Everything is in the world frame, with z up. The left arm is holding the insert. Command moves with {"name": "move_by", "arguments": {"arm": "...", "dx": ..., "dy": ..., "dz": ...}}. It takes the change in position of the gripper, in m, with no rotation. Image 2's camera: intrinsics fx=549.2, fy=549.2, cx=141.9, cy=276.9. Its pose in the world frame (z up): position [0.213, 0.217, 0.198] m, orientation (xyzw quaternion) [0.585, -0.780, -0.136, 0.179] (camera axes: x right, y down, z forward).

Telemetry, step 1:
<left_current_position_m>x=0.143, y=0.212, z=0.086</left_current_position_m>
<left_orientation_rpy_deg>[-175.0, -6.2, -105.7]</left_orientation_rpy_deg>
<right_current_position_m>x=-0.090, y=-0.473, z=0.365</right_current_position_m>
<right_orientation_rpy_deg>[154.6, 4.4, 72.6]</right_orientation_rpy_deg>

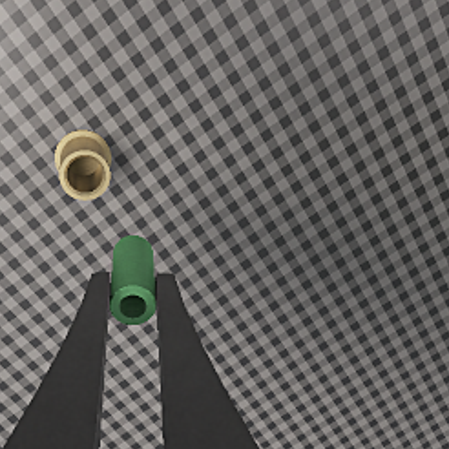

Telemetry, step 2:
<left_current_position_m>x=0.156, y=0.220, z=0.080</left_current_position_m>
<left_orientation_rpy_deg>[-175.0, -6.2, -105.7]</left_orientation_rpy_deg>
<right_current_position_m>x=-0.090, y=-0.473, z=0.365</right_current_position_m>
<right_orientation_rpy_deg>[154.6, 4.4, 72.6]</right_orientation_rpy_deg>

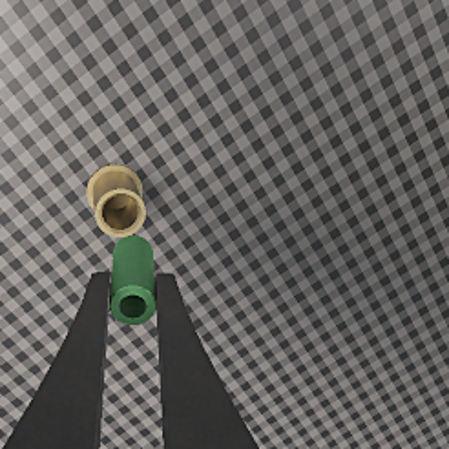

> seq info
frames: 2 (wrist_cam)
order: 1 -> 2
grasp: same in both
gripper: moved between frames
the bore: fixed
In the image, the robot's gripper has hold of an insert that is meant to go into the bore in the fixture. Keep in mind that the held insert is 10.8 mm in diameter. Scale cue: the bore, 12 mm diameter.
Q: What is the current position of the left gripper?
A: x=0.156, y=0.220, z=0.080
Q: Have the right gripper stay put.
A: {"name": "move_by", "arguments": {"arm": "right", "dx": 0.000, "dy": 0.000, "dz": 0.000}}
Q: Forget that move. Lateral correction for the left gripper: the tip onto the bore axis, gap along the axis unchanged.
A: {"name": "move_by", "arguments": {"arm": "left", "dx": 0.000, "dy": 0.001, "dz": 0.000}}
